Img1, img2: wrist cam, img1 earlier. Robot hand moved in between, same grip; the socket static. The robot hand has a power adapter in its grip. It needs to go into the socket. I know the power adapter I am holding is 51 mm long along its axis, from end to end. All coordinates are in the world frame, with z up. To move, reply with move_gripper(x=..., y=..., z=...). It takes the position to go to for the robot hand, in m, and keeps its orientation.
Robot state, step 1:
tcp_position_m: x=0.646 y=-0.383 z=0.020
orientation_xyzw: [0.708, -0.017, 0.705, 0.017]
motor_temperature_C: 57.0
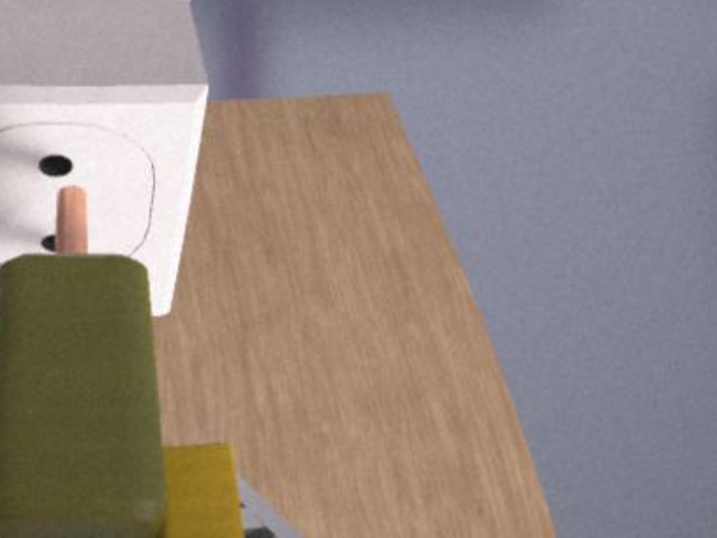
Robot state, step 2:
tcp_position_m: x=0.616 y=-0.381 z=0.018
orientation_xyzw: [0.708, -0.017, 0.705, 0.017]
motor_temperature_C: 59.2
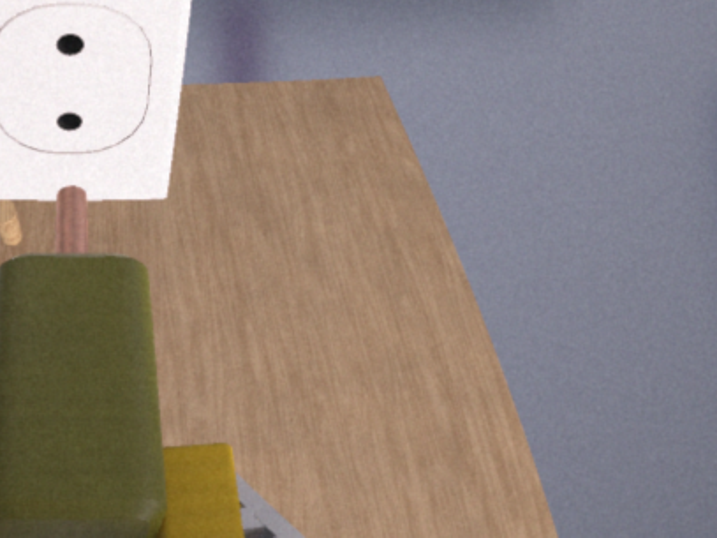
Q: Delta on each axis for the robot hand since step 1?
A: x=-0.030 y=0.002 z=-0.002

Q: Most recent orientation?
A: [0.708, -0.017, 0.705, 0.017]

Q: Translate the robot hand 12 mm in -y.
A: move_gripper(x=0.616, y=-0.393, z=0.018)
